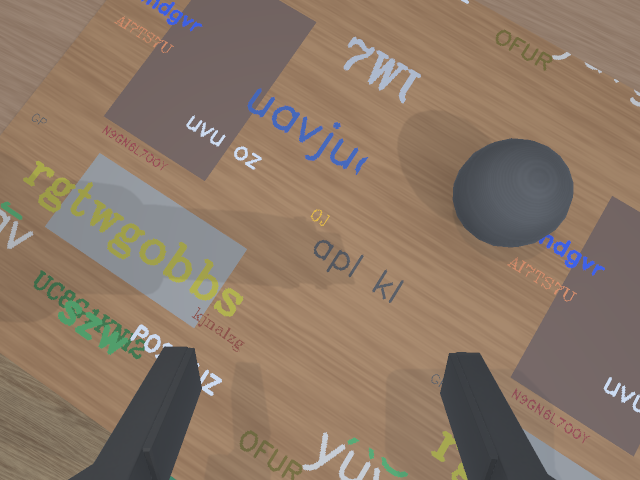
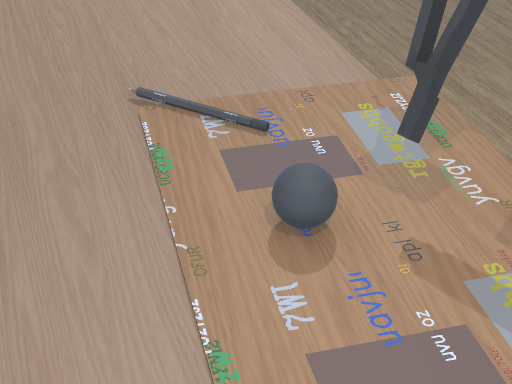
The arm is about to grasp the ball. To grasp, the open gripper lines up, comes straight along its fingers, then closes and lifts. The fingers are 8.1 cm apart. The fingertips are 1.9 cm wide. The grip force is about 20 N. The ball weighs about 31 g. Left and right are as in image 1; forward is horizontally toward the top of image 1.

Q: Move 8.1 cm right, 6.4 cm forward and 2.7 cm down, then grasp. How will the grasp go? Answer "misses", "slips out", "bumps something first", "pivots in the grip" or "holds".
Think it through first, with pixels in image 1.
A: Open fingertips: (418, 198) and (611, 201)
Their height above the table: 2.8 cm
Way in: clear.
The fingers overlap it by 1.7 cm from their tips.
Width at the pads: 4.3 cm
Once gripped, the pads press on it about 15° from head-on.
Weight: about 31 g
Center of mass: (509, 193)
The pads can hold that.
Answer: holds

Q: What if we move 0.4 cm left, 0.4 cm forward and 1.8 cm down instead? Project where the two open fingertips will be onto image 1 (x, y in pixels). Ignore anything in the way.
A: (204, 347) and (418, 351)

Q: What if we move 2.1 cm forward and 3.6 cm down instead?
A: (227, 301) and (415, 305)

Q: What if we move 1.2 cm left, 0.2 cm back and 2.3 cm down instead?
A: (186, 360) and (394, 365)

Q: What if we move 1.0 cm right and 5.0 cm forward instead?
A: (234, 218) and (467, 222)
